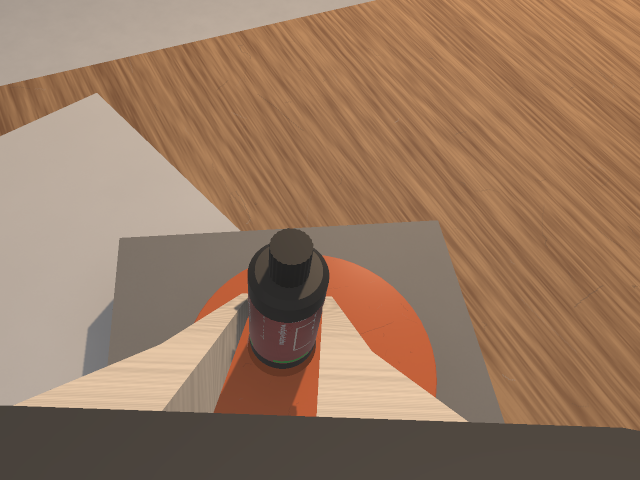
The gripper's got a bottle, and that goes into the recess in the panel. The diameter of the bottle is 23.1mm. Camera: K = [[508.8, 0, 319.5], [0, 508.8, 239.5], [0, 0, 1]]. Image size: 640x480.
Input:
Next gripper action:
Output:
It's lined up and straight, so push it straight in.
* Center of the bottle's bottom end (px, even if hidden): [282, 339]
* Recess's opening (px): [282, 343]
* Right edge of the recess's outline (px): [316, 346]
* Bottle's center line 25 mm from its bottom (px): [285, 307]
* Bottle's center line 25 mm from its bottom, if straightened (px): [285, 307]
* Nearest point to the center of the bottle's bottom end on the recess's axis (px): [282, 339]
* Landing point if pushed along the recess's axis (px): [282, 343]
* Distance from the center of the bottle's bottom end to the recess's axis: 0 mm
